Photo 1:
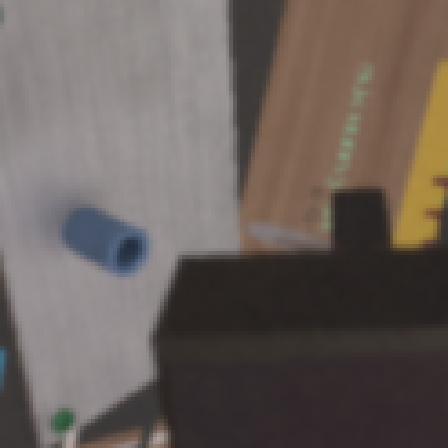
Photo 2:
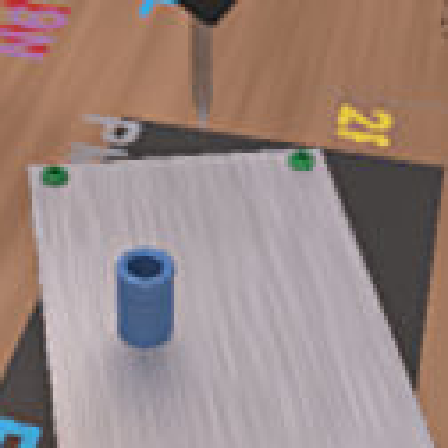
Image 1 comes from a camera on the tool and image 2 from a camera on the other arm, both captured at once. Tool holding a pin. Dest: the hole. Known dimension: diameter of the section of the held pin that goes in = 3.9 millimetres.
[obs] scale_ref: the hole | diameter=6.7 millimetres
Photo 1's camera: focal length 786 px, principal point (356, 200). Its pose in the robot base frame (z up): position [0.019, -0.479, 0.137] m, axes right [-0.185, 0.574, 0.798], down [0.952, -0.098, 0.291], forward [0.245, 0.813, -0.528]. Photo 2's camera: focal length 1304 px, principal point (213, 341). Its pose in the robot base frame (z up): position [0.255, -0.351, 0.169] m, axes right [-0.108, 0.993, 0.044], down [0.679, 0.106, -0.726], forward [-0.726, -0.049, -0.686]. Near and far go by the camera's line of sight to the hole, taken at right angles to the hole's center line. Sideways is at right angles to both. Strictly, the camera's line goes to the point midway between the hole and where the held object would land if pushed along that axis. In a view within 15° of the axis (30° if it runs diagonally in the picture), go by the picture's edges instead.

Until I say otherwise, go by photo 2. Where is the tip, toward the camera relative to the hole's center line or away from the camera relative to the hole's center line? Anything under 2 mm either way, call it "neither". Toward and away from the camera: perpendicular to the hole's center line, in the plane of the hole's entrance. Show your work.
Photo 2: tip at (202, 127), hole at (145, 264)
Photo 1: tip at (245, 226), hole at (130, 253)
Let g be the gap along the axis, d the offset away from photo 2's camera, and s the offset to the right in photo 2
s ≈ 9.4 mm
In photo 2 it looks 23.9 mm out along the axis: 0.77 g + 0.64 d - 0.02 s = 23.9
In photo 1 it looks 16.5 mm out along the axis: 0.71 g - 0.42 d + 0.57 s = 16.5
Solving: g = 22.2 mm, d = 11.0 mm
So: Away
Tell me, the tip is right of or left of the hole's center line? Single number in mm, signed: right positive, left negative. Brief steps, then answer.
Tip at (202, 127), hole at (145, 264)
Gap along the axis ≈ 22.2 mm
Pushed straight in, it lands at (198, 227)
Its miss has a component of 51.5 px right
Scale that way ≈ 5.49 px/mm
Offset = 51.5 / 5.49 = 9.4 mm
So: +9.4
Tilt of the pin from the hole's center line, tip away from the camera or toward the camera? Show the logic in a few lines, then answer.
If it were straight, the pin would be seen about 56° from end-on
It's seen about 64° from end-on
Its tail end leans 64 - 56 = 8° away from the camera, so its tip points toward the camera
So: Toward
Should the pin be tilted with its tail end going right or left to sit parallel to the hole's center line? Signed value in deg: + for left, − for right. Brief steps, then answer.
Tip at (202, 127)
10 mm back along its center line: (201, 73)
If it were straight, that would be at (205, 77)
The difference has a component of 3.1 px left
At about 5.92 px/mm, that's 3.1 / 5.92 = 0.5 mm
Its tail end leans asin(0.5 / 10) = 3° that way, so its tip points right
So: -3
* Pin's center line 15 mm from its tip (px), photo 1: (301, 242)
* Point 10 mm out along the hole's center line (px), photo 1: (163, 270)
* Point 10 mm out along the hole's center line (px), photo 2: (146, 220)
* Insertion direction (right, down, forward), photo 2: [-0.04, 0.73, 0.69]
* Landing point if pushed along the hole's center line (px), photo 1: (168, 194)
